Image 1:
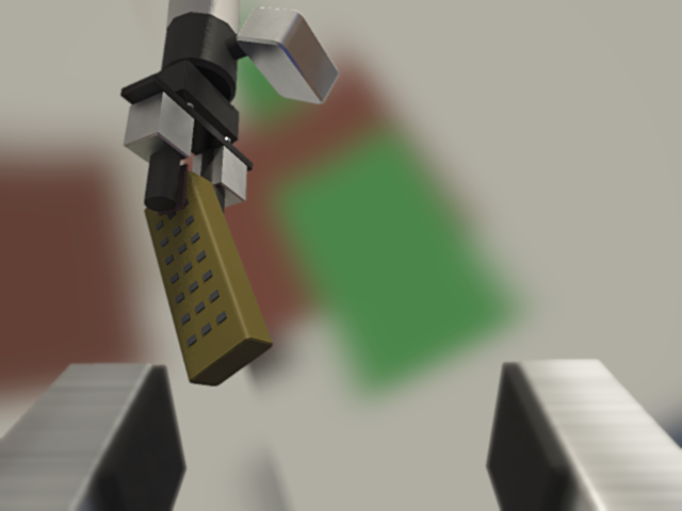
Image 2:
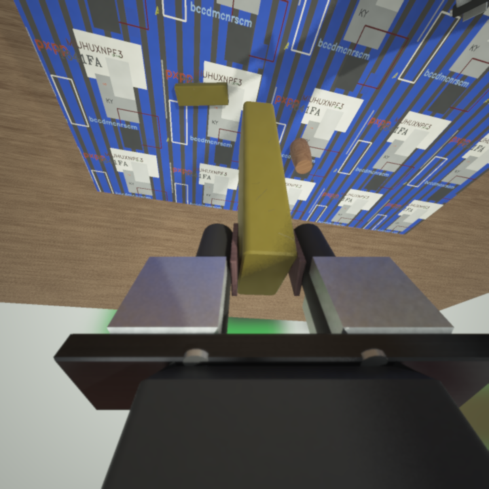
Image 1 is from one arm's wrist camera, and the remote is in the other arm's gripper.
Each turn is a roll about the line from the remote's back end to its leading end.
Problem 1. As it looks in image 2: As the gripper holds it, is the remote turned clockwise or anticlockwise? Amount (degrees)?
6° clockwise
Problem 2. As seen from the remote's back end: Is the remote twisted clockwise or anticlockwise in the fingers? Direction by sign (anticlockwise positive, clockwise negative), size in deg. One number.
-6
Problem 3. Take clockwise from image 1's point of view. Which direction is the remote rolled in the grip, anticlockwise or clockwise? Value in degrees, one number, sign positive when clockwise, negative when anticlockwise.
-6
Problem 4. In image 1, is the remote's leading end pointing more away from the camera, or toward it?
Toward
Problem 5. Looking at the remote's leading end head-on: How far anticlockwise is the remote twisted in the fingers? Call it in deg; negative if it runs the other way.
6
